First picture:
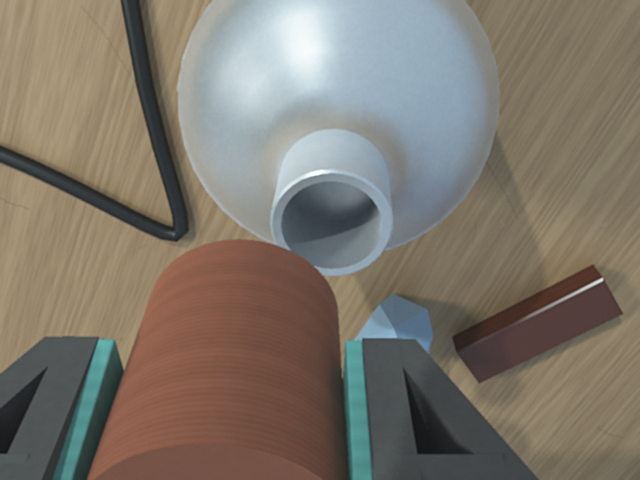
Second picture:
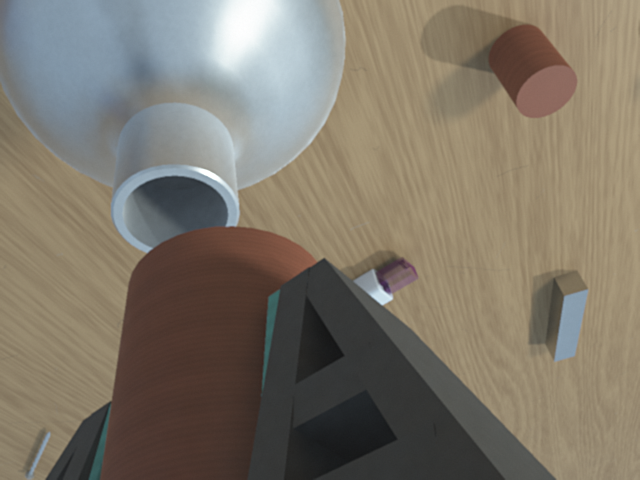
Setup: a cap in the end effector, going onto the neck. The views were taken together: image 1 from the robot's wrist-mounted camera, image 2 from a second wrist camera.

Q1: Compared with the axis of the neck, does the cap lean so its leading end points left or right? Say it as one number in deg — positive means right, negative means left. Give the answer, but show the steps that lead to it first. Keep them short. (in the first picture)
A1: Leading end at (244, 316)
10 mm back along its center line: (235, 386)
If it were straight, that would be at (229, 384)
The difference has a component of 6.2 px right
At about 10.91 px/mm, that's 6.2 / 10.91 = 0.6 mm
Its tail end leans asin(0.6 / 10) = 3° that way, so its leading end points left
=> -3

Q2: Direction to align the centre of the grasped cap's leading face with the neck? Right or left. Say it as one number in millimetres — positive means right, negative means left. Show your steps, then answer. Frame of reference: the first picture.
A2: Leading end at (244, 316), neck at (331, 226)
Gap along the axis ≈ 19.1 mm
Pushed straight on, it lands at (265, 225)
Its miss has a component of 65.5 px left
Scale that way ≈ 7.65 px/mm
Offset = 65.5 / 7.65 = 8.6 mm
=> 8.6
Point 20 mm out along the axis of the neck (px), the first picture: (326, 324)
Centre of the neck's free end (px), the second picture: (176, 216)
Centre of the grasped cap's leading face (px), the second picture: (229, 293)
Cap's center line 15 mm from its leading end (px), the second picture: (229, 429)
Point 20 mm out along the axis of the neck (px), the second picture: (175, 342)
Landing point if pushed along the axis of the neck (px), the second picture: (220, 175)
